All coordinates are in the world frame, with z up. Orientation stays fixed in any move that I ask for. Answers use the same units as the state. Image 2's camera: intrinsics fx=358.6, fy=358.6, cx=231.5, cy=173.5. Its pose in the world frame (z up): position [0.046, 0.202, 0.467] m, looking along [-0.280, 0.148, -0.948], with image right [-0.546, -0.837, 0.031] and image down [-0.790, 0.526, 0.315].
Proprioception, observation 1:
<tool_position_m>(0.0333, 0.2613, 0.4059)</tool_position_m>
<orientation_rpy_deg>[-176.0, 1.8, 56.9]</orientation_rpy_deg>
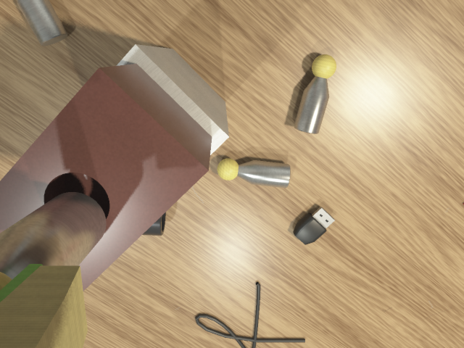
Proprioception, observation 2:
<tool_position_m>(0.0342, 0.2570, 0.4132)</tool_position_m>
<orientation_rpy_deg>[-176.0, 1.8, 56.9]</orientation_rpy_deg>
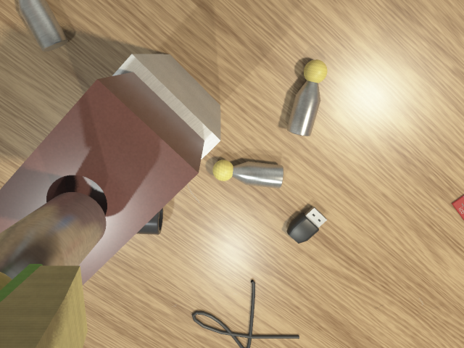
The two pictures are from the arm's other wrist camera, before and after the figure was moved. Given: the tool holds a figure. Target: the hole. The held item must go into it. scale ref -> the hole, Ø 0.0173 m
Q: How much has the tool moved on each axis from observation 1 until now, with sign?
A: (0.0009, -0.0043, 0.0073)
